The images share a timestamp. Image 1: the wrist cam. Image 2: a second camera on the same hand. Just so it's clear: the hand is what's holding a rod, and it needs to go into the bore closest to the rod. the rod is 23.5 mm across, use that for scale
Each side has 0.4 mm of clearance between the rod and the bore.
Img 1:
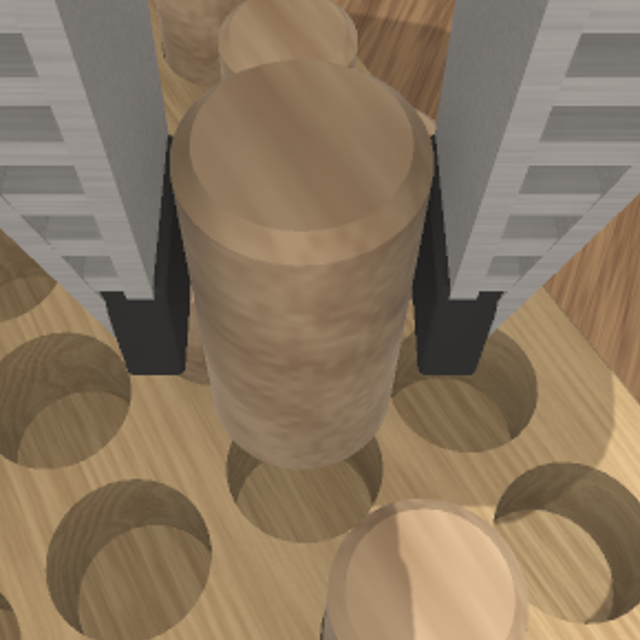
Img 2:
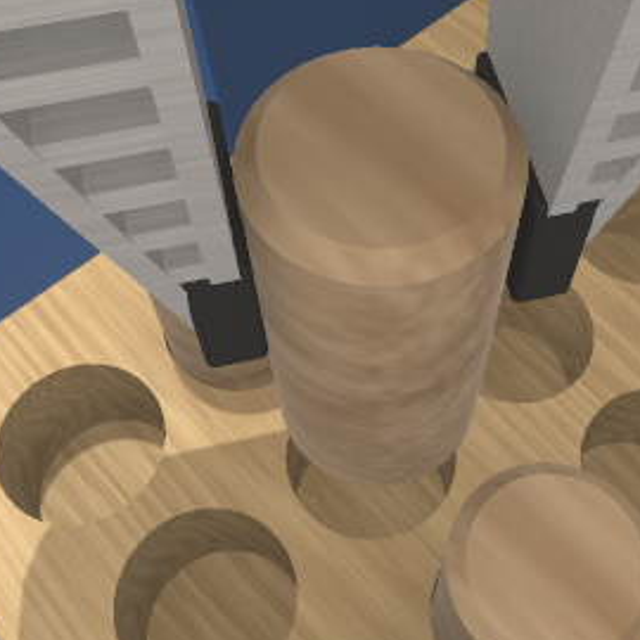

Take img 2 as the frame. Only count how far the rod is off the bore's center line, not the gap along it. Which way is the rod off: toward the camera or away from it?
Toward the camera, 1.2 mm.

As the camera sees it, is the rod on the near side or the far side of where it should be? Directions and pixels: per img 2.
the near side

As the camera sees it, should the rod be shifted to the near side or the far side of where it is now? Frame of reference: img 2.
the far side

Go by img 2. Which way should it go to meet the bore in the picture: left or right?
Left

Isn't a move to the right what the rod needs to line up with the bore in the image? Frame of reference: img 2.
No
